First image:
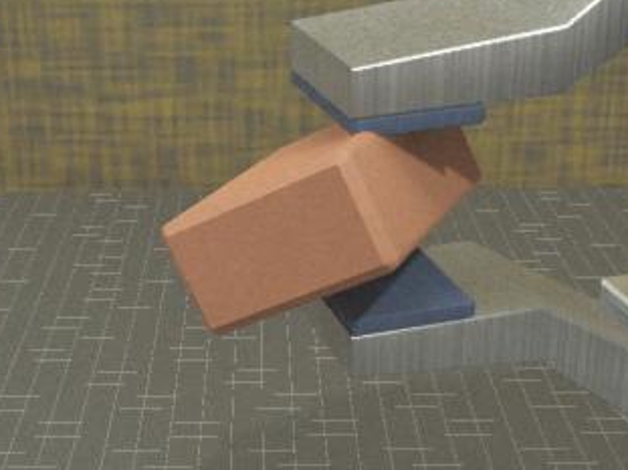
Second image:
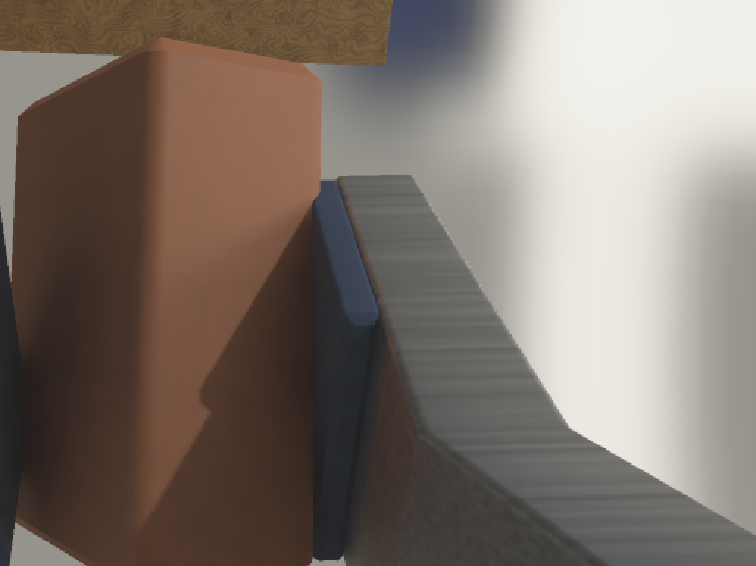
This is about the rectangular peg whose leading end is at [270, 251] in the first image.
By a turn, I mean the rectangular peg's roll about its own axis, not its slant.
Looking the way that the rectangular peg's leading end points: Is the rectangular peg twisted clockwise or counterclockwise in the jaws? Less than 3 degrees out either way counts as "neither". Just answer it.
clockwise

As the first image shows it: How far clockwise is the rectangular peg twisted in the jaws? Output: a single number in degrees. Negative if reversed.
-28
